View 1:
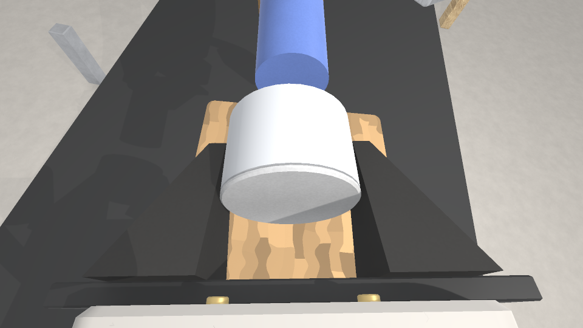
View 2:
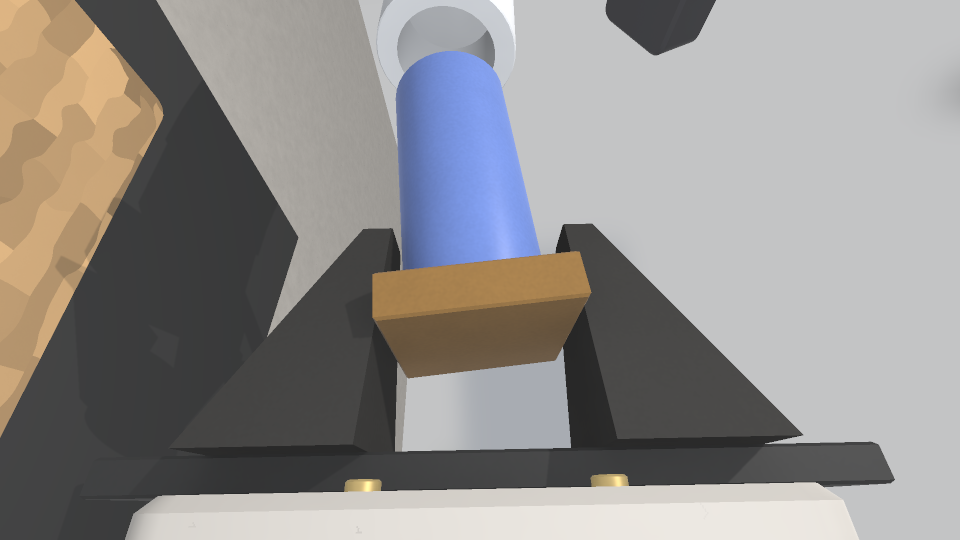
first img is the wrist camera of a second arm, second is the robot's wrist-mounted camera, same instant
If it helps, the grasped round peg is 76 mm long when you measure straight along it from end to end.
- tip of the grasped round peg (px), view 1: [291, 81]
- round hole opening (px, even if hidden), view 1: [288, 128]
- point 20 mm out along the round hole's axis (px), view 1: [288, 91]
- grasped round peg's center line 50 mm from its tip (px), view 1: [291, 3]
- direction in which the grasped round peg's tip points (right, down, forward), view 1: [-0.01, 0.92, -0.39]
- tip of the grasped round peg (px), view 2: [449, 101]
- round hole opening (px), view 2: [446, 56]
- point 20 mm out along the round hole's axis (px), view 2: [443, 97]
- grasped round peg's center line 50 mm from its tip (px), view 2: [468, 241]
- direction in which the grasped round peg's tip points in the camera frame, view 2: [-0.12, -0.86, 0.49]
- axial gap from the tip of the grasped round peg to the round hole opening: 2.36 cm
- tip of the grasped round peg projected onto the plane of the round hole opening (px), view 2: [452, 51]
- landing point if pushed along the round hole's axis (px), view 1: [293, 124]
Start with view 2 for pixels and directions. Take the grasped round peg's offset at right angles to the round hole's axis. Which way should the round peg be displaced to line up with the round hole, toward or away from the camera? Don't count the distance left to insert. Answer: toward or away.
away
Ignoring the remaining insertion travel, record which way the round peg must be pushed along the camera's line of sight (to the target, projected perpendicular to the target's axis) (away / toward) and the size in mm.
Away, 1.9 mm
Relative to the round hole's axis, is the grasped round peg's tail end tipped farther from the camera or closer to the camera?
closer
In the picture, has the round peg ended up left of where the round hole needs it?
No
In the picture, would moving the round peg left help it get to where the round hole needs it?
Yes
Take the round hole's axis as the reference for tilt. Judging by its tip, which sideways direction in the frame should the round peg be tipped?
Right
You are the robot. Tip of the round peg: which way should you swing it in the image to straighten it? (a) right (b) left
a
